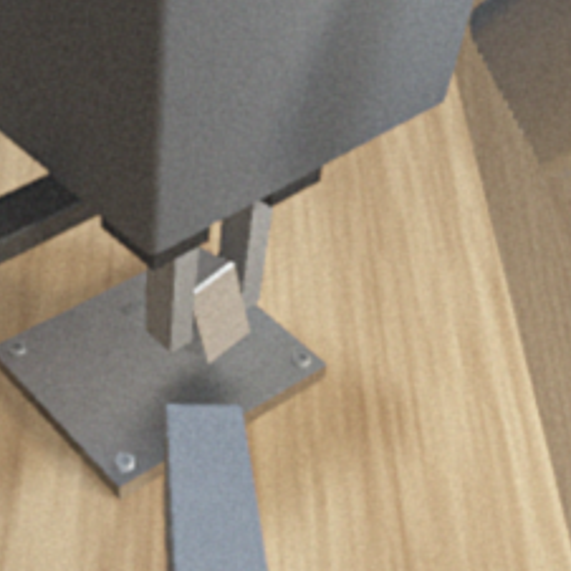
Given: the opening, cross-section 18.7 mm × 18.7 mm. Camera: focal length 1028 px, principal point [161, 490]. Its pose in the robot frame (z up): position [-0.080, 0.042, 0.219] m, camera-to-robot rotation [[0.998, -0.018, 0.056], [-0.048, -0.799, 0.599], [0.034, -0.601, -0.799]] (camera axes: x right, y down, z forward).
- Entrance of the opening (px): [161, 314]
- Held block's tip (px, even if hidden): [211, 337]
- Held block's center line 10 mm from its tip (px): [204, 310]
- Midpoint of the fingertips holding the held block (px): [202, 318]
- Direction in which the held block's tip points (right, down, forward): [0.24, 0.63, 0.74]
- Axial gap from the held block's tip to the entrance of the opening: 11 mm
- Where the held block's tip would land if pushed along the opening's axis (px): [208, 366]
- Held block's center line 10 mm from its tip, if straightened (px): [214, 311]
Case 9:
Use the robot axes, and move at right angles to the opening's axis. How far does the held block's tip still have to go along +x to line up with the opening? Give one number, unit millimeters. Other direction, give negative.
-13
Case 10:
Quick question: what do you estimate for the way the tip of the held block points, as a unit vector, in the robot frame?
[0.27, -0.07, -0.96]
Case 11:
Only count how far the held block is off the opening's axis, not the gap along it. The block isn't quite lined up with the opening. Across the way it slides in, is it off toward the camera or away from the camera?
toward
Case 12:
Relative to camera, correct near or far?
Far
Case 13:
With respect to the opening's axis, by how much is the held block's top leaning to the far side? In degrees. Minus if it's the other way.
3
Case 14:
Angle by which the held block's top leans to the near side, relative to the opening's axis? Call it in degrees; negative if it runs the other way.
-3
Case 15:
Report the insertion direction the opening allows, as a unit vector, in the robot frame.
[0.00, 0.00, -1.00]
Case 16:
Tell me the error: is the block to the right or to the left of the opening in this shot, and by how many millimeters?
To the right, 15 millimeters
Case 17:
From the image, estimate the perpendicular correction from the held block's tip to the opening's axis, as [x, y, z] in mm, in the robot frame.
[-12.6, 21.6, 0.0]
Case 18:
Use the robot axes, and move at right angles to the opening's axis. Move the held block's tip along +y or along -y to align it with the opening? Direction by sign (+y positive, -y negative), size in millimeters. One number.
22
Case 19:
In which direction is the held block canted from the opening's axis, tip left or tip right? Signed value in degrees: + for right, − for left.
16
